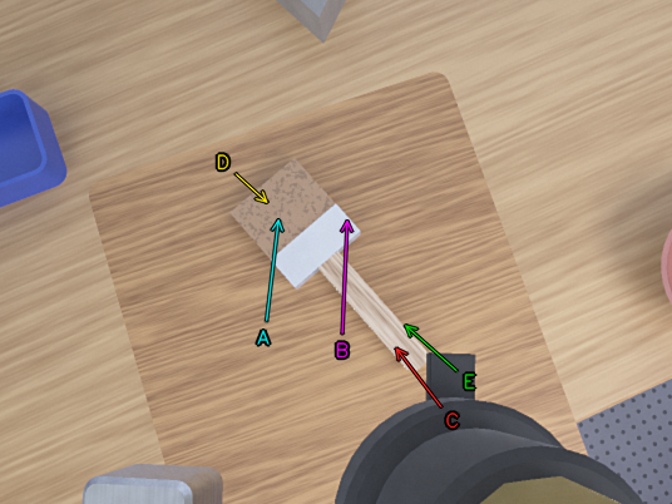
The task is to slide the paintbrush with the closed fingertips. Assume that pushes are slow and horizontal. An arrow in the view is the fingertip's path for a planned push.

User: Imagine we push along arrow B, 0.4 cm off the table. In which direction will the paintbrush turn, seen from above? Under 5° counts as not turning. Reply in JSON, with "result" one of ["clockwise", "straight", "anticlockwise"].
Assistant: {"result": "anticlockwise"}
